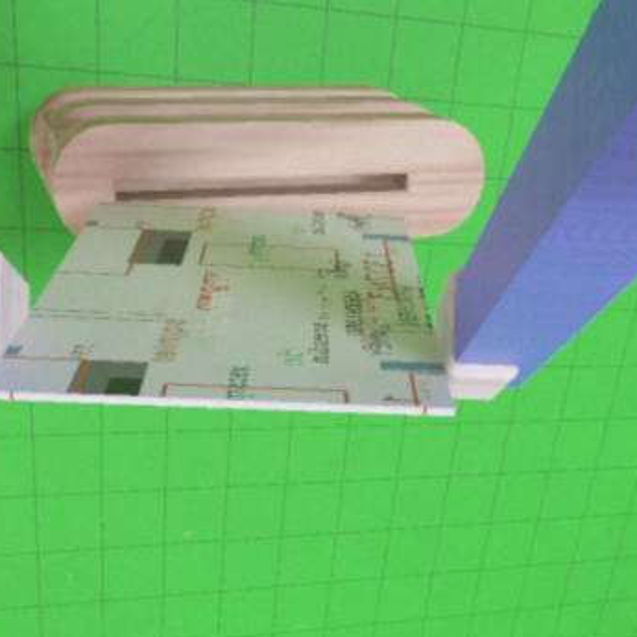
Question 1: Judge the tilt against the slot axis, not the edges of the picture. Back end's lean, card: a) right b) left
b
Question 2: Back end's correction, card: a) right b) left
a
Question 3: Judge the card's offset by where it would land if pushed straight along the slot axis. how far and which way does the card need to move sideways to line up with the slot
5.3 mm right
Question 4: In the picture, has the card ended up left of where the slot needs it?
Yes
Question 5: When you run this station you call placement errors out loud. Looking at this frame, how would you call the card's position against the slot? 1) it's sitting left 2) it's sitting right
1
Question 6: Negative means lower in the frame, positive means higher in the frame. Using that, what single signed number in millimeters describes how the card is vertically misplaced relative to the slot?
-1.6 mm
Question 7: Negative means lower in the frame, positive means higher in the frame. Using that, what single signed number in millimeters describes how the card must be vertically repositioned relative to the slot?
+1.6 mm
